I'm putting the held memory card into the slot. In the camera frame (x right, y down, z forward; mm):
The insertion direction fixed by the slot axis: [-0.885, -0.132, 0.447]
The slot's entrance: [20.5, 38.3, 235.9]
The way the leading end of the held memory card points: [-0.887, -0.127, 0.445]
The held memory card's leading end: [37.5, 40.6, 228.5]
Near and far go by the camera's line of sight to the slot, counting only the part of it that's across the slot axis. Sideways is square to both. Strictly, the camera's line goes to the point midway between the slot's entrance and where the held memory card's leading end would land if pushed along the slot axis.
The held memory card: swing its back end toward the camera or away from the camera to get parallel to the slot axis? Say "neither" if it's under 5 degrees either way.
neither
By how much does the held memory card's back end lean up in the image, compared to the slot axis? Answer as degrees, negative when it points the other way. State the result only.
0
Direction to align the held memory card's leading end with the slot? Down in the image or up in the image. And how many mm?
down, 0.3 mm
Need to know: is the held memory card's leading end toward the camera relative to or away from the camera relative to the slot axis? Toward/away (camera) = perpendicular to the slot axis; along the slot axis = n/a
away
